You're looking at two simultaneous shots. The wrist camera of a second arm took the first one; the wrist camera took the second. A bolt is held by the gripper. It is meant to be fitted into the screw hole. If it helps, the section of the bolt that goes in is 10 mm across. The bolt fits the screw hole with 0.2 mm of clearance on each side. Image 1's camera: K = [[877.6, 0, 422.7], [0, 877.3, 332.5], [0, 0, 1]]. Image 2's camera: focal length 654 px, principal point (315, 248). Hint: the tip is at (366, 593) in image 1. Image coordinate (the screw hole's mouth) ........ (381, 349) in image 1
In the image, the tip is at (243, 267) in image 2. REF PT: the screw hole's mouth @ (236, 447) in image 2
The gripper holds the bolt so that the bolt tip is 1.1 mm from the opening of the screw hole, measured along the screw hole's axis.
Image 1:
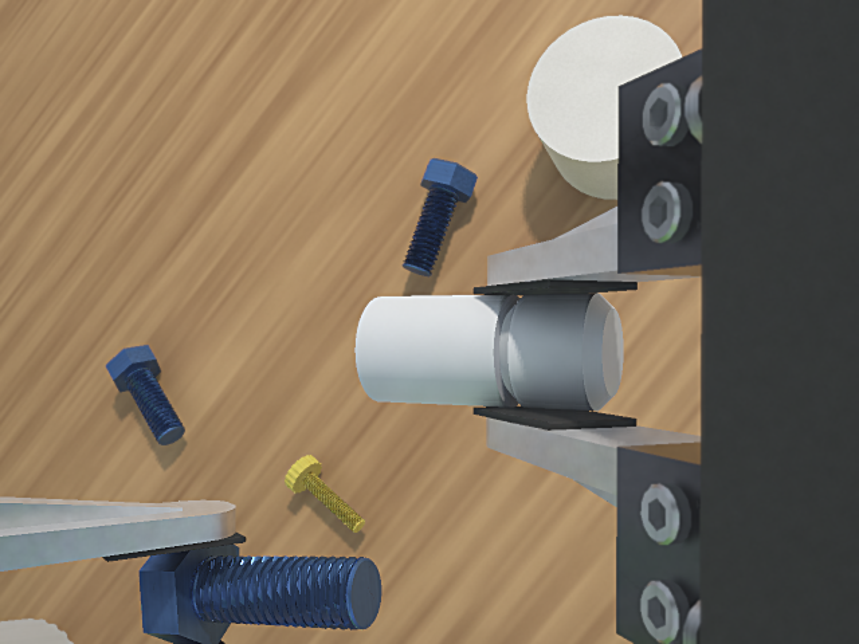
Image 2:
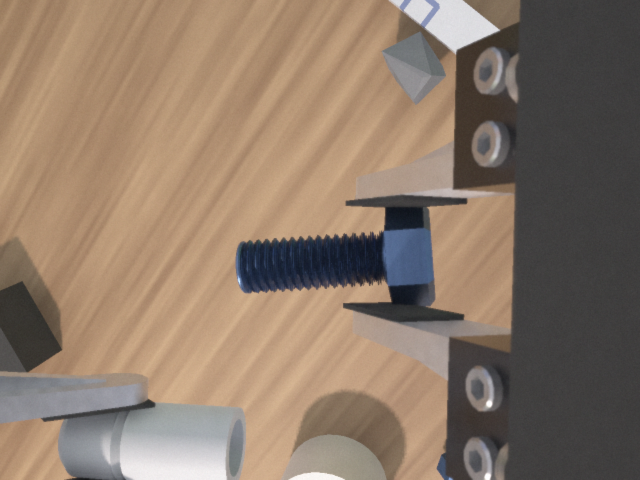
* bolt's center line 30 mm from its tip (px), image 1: (193, 588)
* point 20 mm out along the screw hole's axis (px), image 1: (265, 347)
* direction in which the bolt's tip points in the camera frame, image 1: [0.91, -0.09, -0.40]
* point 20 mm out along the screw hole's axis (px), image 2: (342, 455)
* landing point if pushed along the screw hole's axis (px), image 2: (237, 267)
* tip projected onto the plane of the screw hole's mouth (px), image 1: (373, 594)
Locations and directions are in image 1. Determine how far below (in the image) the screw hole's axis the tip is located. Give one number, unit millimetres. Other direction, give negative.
33.8
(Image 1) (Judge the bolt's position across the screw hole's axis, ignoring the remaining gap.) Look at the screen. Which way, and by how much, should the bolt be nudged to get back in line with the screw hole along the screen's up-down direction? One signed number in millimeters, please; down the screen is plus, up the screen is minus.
-33.8 mm
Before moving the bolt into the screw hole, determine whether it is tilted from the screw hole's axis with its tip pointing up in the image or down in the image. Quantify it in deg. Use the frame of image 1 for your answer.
up, 6 degrees
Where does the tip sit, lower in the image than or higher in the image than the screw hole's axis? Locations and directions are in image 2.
higher
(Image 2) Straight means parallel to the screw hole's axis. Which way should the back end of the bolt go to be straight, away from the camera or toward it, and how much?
Away from the camera, 3 degrees.
